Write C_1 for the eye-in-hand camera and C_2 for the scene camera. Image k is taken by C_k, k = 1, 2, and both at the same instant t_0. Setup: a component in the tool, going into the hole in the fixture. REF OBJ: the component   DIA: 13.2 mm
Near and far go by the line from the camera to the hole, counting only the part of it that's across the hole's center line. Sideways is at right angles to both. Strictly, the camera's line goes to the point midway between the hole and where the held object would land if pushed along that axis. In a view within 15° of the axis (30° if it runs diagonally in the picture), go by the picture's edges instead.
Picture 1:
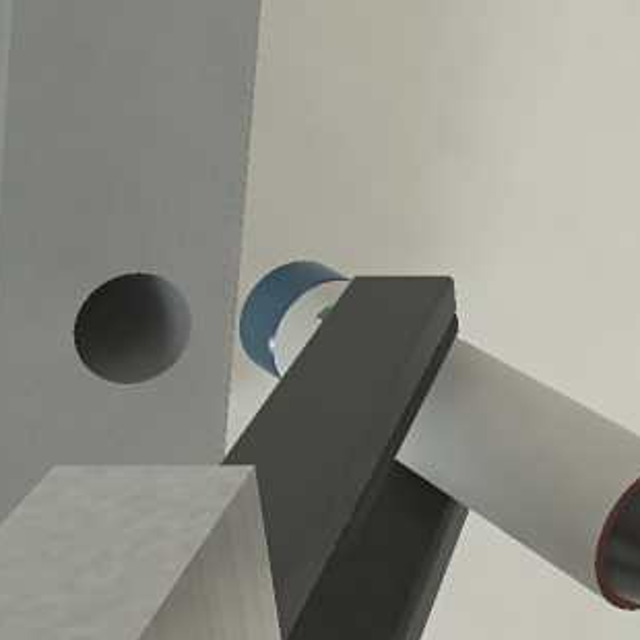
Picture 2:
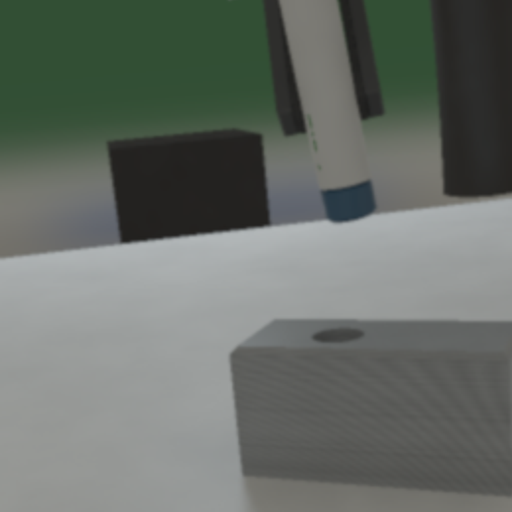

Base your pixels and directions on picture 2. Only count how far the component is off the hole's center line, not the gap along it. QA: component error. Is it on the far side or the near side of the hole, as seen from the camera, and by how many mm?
Near side, 7.9 mm

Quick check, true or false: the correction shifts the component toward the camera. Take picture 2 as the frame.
False

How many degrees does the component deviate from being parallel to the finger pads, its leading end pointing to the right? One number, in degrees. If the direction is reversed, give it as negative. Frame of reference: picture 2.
0

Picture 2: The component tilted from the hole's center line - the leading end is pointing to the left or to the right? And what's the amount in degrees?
8° right

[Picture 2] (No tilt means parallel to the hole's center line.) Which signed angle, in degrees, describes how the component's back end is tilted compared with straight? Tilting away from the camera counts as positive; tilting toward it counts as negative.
-3°

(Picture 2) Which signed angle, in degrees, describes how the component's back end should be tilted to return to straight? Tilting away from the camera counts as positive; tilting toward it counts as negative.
+3°

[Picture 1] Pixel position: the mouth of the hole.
[134, 328]

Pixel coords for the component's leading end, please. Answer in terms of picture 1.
[291, 314]

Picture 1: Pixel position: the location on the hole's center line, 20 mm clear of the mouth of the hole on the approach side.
[191, 362]

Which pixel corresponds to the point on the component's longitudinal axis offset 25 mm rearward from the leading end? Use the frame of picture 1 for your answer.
[411, 387]

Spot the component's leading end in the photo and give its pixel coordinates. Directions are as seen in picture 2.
[352, 217]

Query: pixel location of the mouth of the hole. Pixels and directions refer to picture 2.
[337, 335]

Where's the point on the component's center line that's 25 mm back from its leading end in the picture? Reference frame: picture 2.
[332, 118]

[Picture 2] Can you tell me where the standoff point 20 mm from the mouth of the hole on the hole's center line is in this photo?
[332, 263]

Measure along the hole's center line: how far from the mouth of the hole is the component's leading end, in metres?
0.0330 m

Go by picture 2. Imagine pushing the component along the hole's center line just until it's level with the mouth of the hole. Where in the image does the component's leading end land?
[360, 341]

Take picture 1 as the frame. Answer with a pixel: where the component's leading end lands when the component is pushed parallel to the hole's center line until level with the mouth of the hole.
[185, 266]

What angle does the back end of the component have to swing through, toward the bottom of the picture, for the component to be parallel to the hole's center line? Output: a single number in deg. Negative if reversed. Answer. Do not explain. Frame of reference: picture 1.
-3

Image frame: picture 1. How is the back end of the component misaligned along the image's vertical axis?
Tilted down

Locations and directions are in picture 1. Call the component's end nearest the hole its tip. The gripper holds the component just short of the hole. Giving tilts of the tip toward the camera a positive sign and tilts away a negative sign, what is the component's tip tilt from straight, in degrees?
+7°

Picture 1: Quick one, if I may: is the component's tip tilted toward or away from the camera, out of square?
Toward
